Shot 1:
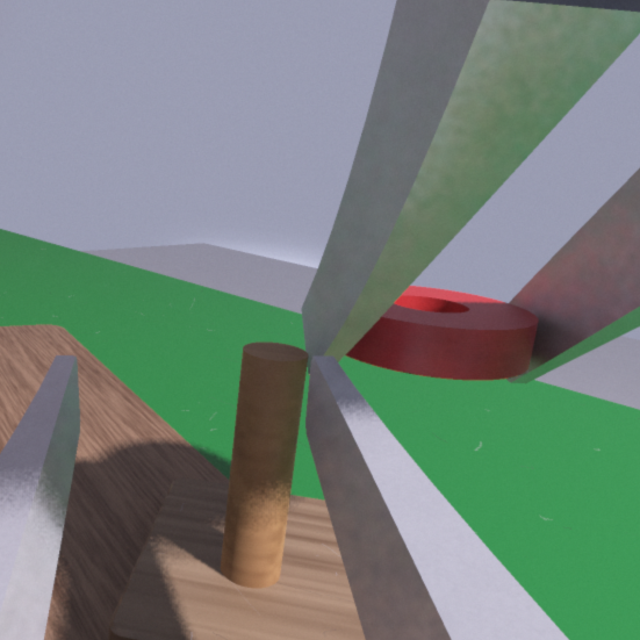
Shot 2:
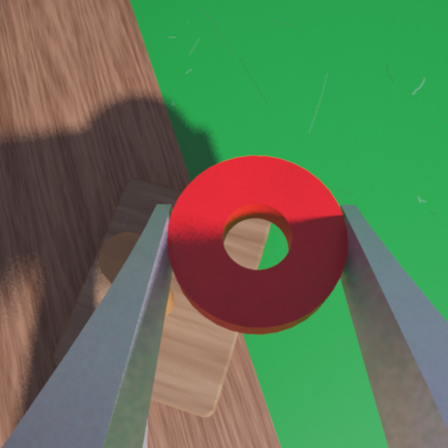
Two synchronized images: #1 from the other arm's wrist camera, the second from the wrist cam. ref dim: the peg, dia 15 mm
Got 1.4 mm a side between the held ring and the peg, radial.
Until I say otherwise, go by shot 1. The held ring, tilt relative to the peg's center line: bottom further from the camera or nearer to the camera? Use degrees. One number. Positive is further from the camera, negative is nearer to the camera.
0

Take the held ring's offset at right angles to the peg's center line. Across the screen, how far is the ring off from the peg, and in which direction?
32.7 mm to the right

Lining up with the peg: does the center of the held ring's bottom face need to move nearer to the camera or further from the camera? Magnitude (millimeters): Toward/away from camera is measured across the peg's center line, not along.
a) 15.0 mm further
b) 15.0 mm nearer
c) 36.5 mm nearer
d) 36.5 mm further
b
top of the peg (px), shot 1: [275, 351]
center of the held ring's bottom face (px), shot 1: [421, 349]
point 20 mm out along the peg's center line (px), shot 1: [285, 265]
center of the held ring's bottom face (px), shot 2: [255, 248]
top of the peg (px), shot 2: [125, 257]
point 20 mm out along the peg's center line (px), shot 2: [110, 234]
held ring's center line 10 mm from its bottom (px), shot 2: [257, 237]
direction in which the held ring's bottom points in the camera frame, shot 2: [0.02, 0.40, 0.92]
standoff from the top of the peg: 1.3 mm
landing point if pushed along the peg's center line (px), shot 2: [255, 250]
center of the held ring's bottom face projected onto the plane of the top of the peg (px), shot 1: [420, 354]
